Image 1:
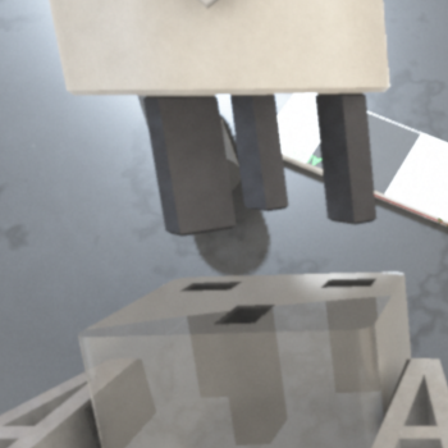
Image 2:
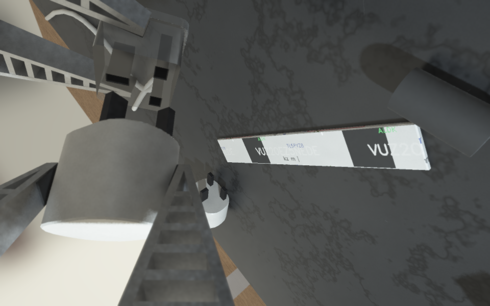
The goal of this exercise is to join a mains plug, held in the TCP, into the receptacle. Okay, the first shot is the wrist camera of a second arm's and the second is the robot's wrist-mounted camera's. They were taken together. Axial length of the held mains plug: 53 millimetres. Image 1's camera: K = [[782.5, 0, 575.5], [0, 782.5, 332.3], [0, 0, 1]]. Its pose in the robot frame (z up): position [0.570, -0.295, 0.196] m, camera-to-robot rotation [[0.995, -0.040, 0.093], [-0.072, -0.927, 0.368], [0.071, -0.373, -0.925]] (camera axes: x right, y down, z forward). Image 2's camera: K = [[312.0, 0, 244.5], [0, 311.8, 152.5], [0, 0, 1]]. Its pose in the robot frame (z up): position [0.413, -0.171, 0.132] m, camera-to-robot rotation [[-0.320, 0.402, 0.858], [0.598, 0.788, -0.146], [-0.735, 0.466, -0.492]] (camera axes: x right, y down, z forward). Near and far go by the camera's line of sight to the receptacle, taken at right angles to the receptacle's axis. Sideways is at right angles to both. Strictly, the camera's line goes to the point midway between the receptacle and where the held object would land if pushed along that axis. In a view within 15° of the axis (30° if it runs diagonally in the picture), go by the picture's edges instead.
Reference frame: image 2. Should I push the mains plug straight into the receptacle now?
Not yet. Twist the mains plug 41° counterclockwise, as seen from its tail end. Then guide it straight in.
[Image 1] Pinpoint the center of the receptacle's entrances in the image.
(262, 300)
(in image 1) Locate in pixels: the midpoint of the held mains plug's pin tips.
(251, 223)
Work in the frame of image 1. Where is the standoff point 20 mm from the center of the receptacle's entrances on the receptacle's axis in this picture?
(243, 165)
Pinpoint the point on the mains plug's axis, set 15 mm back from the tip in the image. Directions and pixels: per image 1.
(237, 117)
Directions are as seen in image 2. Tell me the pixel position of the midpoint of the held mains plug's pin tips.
(131, 105)
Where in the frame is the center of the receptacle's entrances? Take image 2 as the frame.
(135, 83)
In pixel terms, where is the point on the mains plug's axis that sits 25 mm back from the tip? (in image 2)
(121, 159)
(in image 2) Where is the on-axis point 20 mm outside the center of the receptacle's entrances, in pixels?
(128, 123)
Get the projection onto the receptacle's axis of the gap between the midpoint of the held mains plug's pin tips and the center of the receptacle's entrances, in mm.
12
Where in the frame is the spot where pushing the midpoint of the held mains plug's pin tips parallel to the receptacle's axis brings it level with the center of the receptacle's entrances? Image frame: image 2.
(135, 83)
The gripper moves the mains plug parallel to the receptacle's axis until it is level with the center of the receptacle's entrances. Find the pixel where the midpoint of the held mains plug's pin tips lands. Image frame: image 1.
(261, 300)
